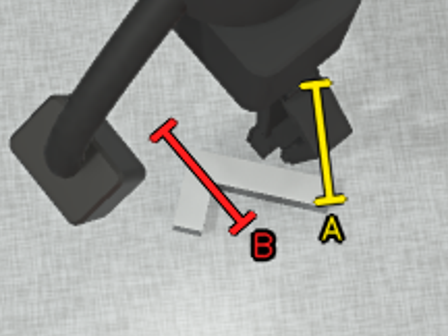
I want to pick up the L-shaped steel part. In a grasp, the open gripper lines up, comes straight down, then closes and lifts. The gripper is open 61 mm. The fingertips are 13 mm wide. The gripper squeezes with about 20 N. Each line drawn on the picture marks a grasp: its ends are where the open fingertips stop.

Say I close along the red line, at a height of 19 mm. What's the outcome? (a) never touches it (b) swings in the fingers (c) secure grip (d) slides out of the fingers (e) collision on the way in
a
